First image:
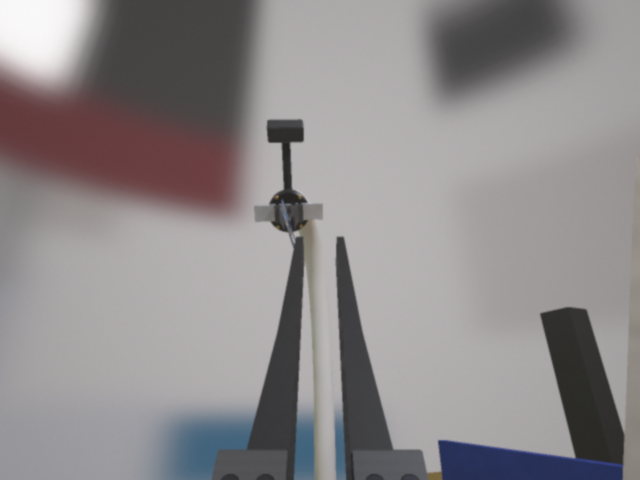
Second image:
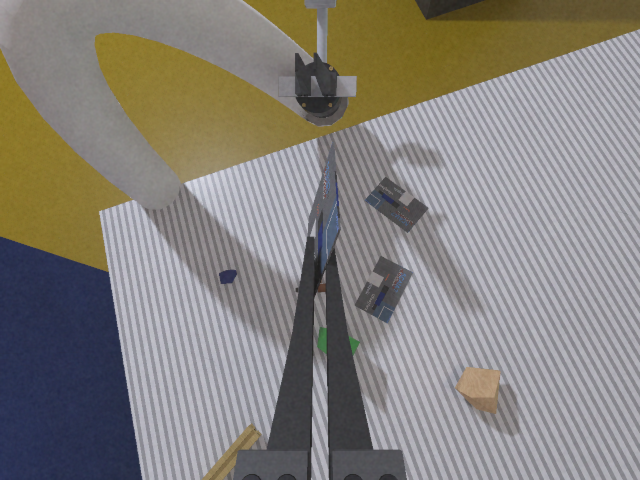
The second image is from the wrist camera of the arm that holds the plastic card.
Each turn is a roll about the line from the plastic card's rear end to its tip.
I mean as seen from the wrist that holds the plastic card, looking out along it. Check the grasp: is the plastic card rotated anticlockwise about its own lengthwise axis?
No
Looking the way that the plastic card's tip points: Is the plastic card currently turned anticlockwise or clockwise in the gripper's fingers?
Clockwise
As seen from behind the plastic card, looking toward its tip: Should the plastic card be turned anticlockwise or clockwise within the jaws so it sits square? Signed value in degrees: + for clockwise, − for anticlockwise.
-16
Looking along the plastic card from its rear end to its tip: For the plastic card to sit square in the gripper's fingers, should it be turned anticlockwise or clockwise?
Anticlockwise
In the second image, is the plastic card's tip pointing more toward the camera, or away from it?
Away
